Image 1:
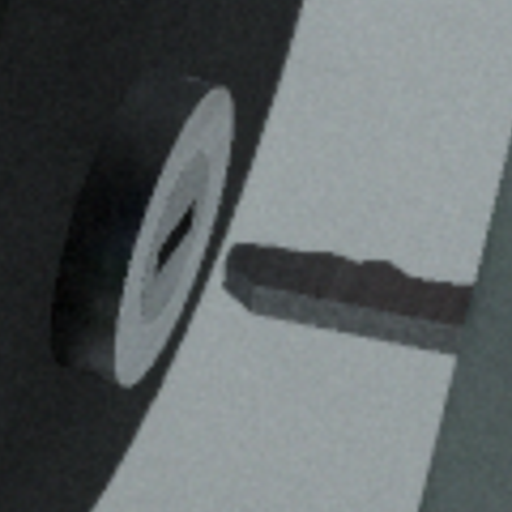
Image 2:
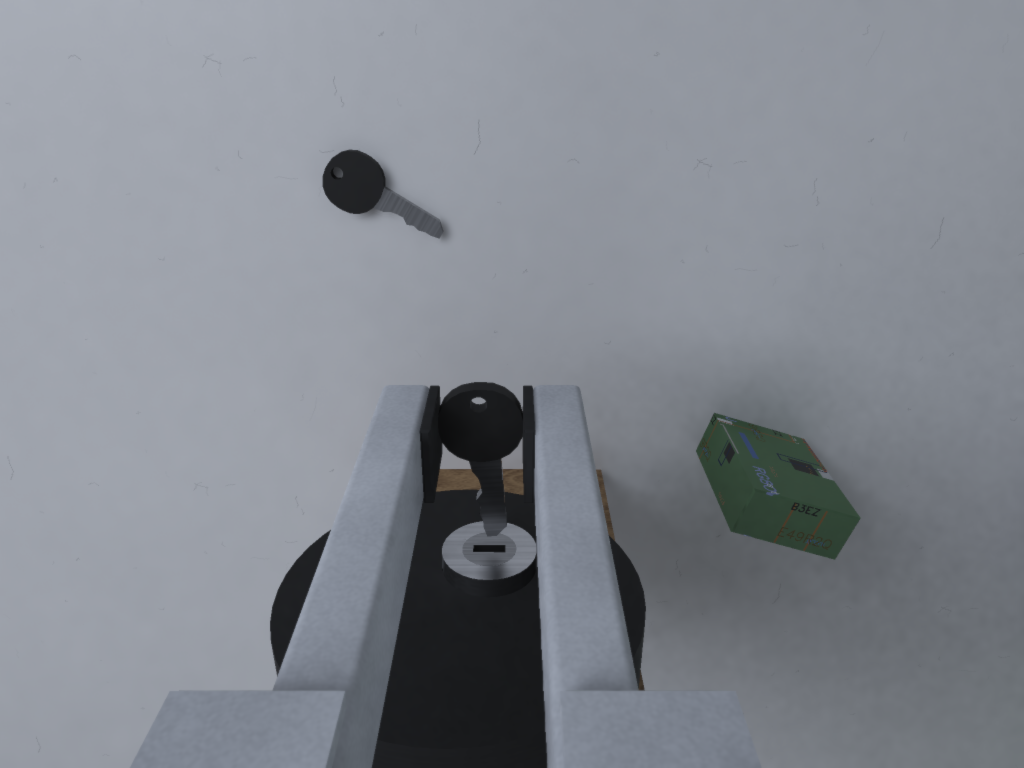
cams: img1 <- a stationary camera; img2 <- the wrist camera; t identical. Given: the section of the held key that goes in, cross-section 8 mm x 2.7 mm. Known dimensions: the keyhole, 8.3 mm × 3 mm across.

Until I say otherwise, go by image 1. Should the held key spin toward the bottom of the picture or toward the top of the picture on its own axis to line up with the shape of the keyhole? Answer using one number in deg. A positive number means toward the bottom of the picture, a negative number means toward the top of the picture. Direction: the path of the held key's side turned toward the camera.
-0.2
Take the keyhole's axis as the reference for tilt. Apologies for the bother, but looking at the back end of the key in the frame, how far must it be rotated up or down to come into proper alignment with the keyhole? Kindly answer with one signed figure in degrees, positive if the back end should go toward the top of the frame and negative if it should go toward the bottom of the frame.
-5.6°
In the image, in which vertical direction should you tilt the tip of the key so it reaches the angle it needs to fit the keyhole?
Up
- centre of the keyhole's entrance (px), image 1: (174, 238)
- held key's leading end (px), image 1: (228, 264)
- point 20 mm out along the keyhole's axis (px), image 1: (421, 314)
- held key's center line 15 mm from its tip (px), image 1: (420, 303)
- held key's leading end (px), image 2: (492, 532)
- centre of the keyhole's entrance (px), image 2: (489, 548)
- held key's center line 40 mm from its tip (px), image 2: (478, 397)
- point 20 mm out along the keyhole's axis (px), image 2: (488, 482)
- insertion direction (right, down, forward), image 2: [0.00, 0.91, 0.42]
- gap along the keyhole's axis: 4.7 mm
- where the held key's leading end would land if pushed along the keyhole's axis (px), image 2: (492, 547)
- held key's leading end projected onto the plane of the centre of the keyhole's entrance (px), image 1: (170, 246)
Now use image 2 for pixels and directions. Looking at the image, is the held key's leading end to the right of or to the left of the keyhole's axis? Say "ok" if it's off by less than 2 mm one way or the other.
ok
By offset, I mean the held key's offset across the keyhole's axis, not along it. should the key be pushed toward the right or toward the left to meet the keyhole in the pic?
toward the left
